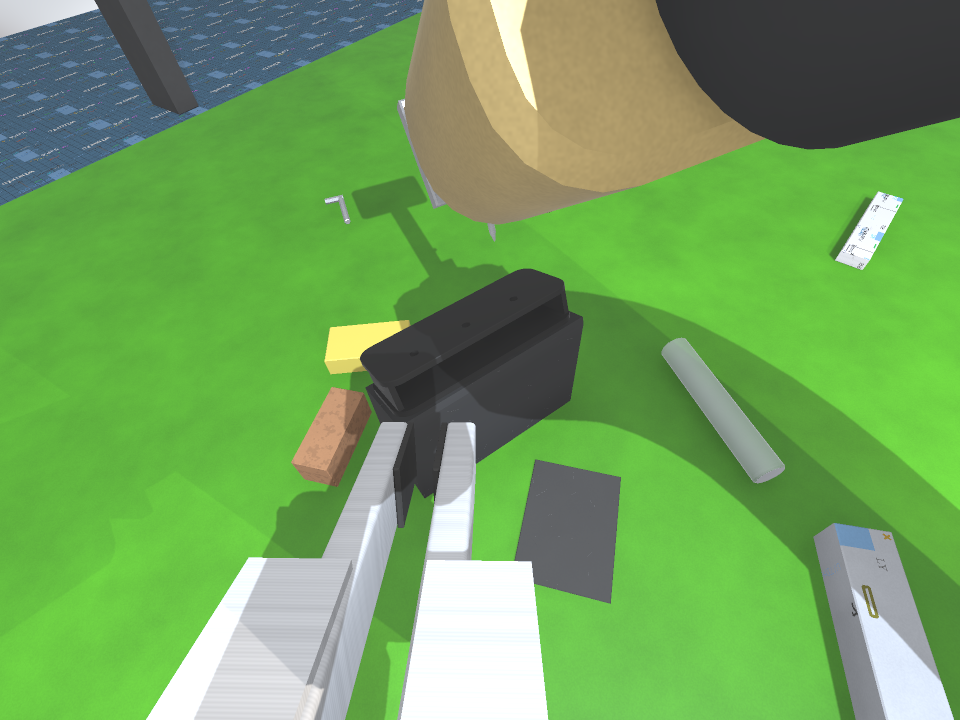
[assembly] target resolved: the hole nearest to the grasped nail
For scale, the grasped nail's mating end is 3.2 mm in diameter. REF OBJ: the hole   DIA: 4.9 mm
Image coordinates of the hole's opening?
[513, 298]

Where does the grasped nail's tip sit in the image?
[494, 241]

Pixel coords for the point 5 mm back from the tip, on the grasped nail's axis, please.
[492, 231]

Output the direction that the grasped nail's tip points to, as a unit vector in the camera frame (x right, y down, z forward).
[0.23, 0.86, 0.46]

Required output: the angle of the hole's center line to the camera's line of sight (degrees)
63°

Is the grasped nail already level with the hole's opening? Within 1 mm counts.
No

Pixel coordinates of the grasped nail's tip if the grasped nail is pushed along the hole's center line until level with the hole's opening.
[508, 298]

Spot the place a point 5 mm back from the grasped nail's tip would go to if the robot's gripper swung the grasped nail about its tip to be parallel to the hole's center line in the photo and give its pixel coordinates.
[492, 231]

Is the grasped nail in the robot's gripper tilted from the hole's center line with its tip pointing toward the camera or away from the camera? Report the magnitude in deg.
Hard to tell from this view: probably between 30° toward and 10° away. I'd look again from closer, or from another side.

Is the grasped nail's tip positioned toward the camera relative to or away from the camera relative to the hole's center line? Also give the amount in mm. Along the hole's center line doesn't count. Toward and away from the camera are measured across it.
Away, 1.5 mm
